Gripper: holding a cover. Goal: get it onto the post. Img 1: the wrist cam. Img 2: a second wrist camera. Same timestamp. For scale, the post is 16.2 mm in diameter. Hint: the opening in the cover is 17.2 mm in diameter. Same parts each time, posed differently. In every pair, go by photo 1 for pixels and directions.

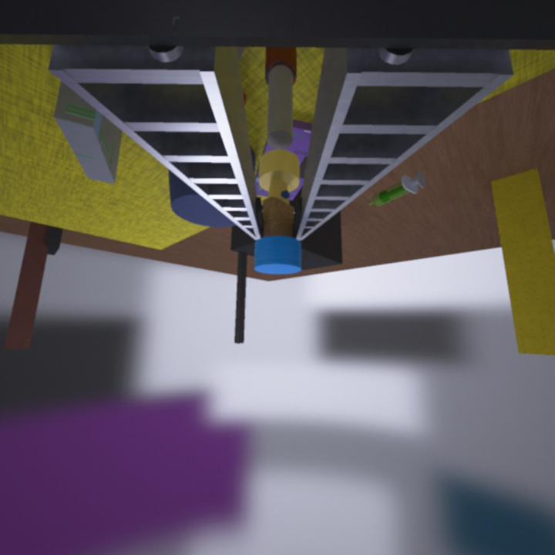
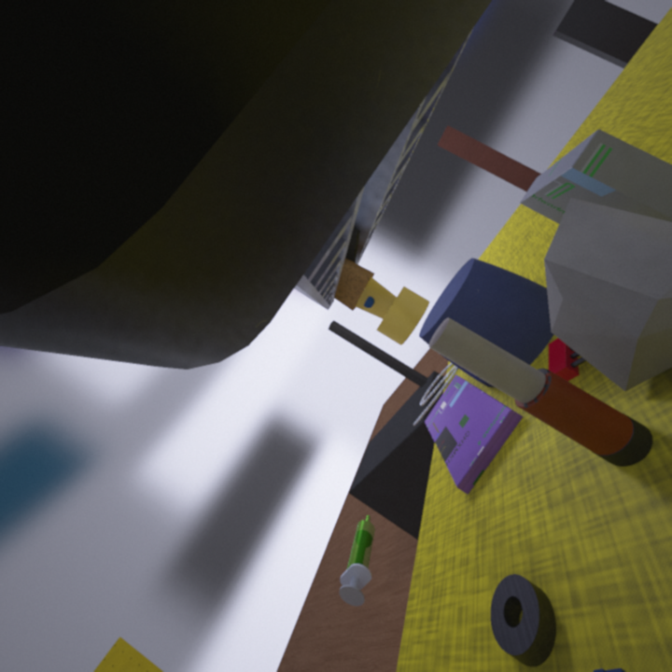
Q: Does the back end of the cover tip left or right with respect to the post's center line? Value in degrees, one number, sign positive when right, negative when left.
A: 0

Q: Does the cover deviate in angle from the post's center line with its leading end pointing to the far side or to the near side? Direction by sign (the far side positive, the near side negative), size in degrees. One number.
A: 0
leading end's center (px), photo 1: (279, 162)
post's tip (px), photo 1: (280, 140)
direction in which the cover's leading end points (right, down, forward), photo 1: [0.02, -0.98, 0.18]
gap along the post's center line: 0.0107 m

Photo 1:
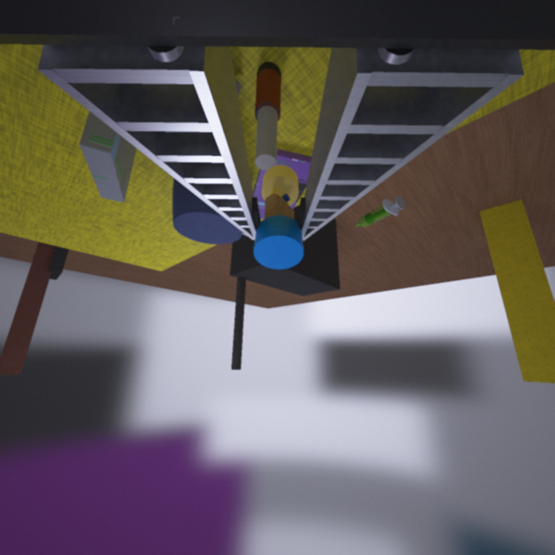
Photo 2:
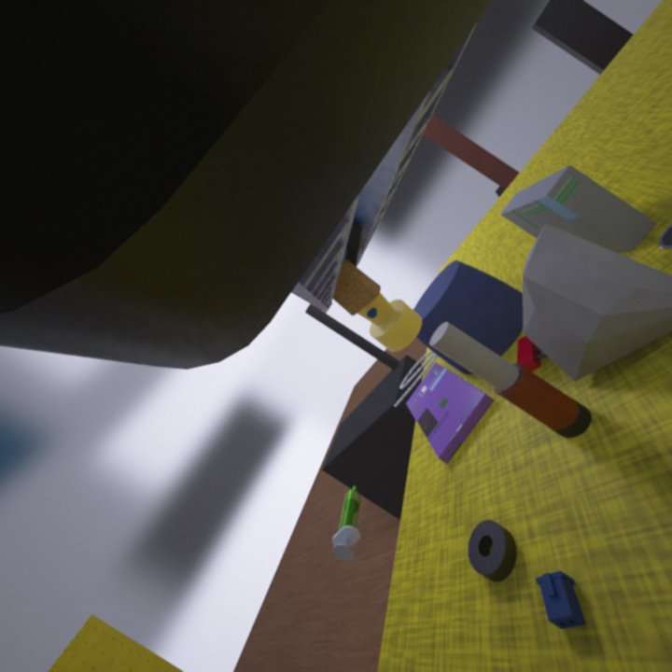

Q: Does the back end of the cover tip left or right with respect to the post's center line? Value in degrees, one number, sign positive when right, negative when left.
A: -1

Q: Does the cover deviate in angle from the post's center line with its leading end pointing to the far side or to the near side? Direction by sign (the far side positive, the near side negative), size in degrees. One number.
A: 19
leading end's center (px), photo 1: (280, 181)
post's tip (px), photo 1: (265, 162)
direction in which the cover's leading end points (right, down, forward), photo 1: [0.02, -0.80, 0.59]
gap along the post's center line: 0.0176 m
